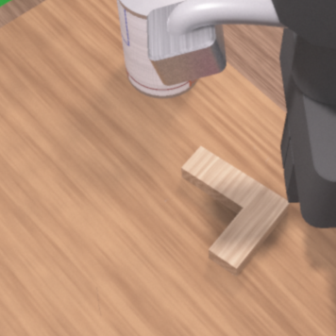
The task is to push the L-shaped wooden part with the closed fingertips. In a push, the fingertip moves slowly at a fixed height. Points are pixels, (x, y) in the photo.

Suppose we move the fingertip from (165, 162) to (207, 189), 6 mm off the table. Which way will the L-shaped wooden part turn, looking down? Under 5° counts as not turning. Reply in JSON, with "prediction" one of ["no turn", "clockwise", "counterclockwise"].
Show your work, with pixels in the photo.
In the photo, it goes mostly right.
The center of mass is at (236, 206).
The push's line passes through the center of mass.
Pushing right, through the center of mass, slides it with almost no turn.
Answer: {"prediction": "no turn"}
